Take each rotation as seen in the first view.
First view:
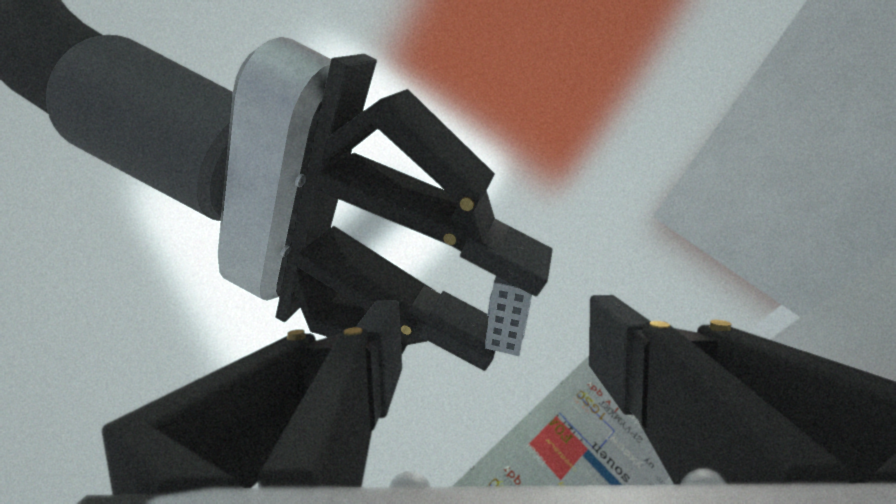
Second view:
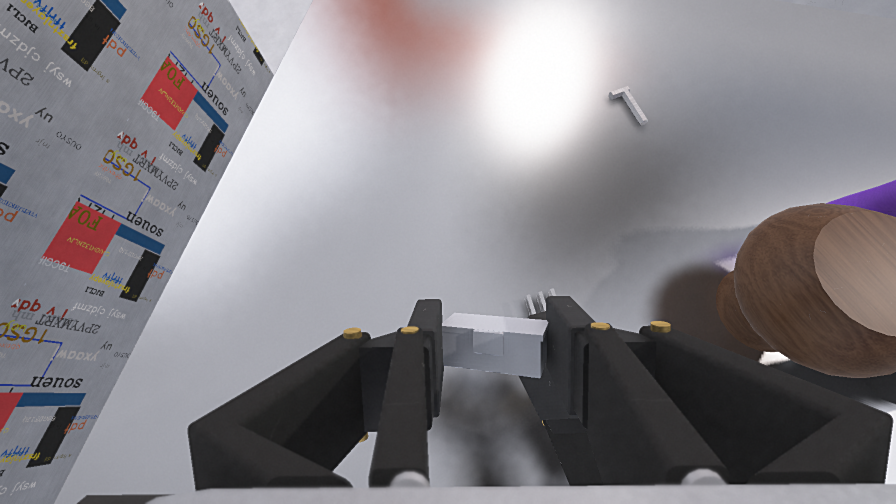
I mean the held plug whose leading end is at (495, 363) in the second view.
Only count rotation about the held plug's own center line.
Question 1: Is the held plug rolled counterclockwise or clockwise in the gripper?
counterclockwise
